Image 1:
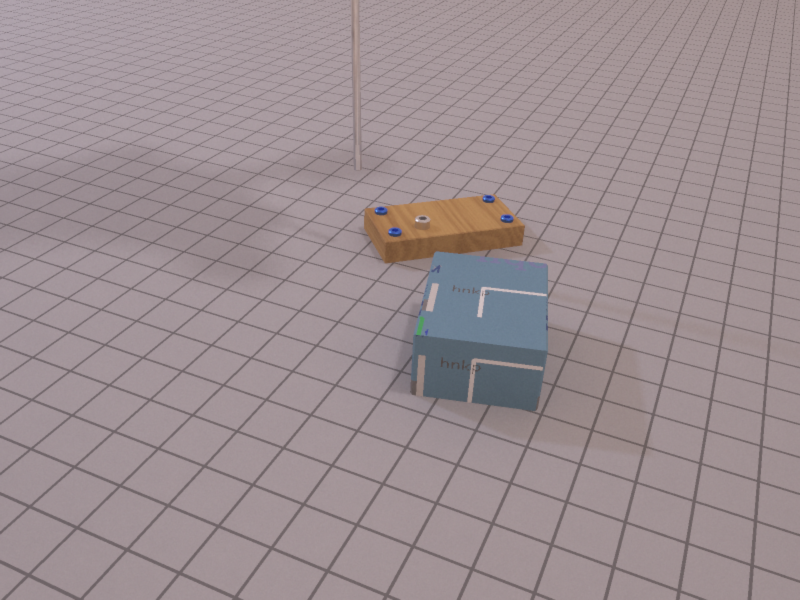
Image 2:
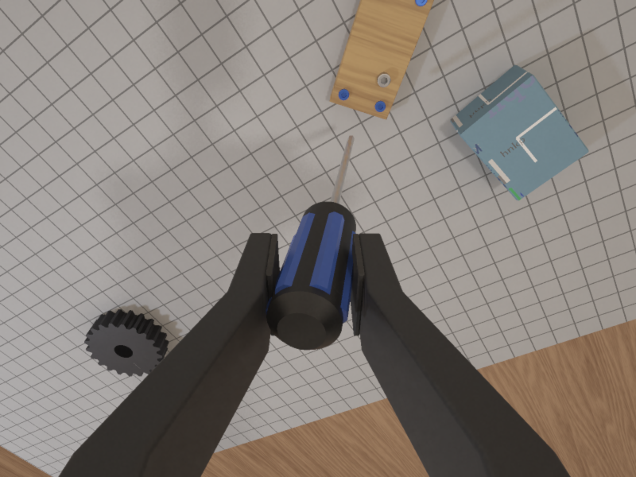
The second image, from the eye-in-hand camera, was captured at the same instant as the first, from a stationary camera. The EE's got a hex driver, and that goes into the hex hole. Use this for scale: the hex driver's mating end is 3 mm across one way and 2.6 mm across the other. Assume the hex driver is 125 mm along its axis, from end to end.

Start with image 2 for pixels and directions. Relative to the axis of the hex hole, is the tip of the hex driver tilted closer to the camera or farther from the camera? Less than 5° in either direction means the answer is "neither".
neither

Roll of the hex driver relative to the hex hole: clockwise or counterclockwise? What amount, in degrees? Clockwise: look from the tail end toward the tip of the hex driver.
Can't tell exactly from this view: somewhere between 4° clockwise and 32° counterclockwise. A closer look or another angle would help.

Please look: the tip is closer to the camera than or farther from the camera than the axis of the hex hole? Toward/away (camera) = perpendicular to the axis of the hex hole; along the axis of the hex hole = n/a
Farther

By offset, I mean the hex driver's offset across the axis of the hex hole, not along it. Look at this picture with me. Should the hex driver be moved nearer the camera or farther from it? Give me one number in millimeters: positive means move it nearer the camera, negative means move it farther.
+16.9 mm

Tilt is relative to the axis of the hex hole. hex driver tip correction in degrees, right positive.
-5

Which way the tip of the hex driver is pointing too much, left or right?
It points too much to the right.
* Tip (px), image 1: (357, 170)
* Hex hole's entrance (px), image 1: (422, 218)
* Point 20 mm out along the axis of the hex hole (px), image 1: (425, 170)
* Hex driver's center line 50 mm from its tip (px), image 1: (355, 30)
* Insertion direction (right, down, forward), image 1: [-0.04, 0.83, 0.55]
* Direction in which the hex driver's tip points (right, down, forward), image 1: [-0.01, 0.89, 0.46]
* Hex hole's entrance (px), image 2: (384, 80)
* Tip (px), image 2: (351, 138)
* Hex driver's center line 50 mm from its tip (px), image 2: (339, 182)
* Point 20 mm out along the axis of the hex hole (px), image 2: (387, 91)
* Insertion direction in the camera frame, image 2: [0.05, -0.55, 0.84]
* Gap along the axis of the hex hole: 19.3 mm
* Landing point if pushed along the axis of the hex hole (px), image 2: (350, 124)
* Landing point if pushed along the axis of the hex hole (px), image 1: (357, 215)

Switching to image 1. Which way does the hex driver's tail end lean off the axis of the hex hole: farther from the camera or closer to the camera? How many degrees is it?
Farther, 6°

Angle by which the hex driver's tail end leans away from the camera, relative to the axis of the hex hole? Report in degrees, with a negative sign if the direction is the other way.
6
